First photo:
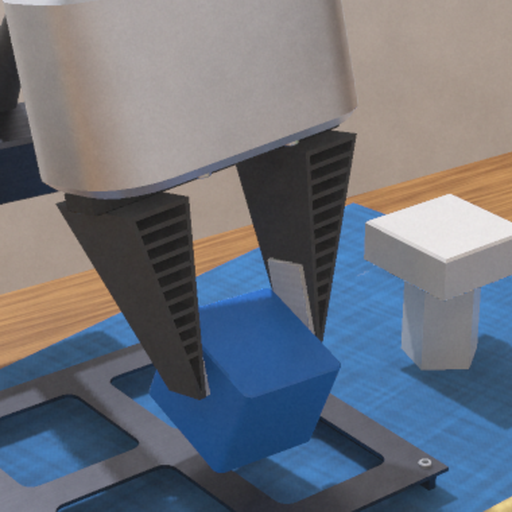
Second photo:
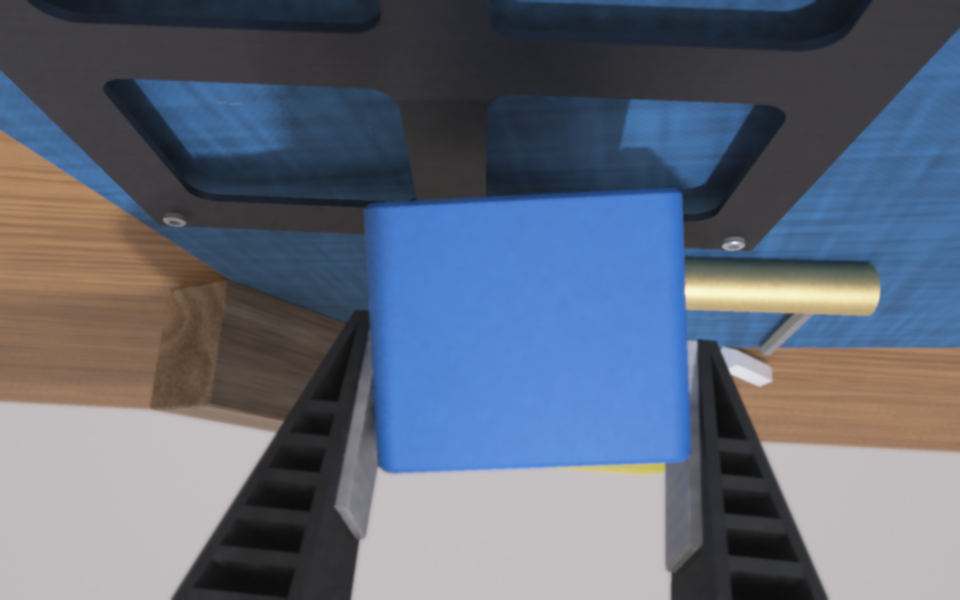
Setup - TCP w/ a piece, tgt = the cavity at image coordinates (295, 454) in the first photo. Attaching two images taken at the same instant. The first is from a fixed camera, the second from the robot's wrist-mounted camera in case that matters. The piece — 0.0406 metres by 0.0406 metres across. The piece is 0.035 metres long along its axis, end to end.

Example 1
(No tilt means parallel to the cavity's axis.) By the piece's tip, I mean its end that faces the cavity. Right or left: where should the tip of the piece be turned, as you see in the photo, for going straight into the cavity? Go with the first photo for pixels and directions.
right

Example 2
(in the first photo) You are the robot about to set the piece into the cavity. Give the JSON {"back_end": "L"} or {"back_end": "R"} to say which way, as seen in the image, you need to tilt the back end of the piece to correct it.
{"back_end": "L"}

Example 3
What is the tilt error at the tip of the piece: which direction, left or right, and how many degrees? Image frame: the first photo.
Left, 16°

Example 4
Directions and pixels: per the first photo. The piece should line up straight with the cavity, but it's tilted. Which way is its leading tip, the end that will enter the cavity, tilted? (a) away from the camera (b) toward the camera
a

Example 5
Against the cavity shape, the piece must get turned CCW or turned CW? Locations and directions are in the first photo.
CW

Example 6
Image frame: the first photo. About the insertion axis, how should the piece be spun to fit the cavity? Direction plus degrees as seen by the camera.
CW 2°

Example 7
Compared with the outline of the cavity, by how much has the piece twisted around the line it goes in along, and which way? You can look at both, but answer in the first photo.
Anticlockwise, 2°.

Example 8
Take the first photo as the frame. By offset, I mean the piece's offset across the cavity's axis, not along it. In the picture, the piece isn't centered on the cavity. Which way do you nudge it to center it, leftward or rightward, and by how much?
Rightward, 21.9 mm

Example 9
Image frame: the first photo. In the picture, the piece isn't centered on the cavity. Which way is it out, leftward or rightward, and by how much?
Leftward, 21.9 mm
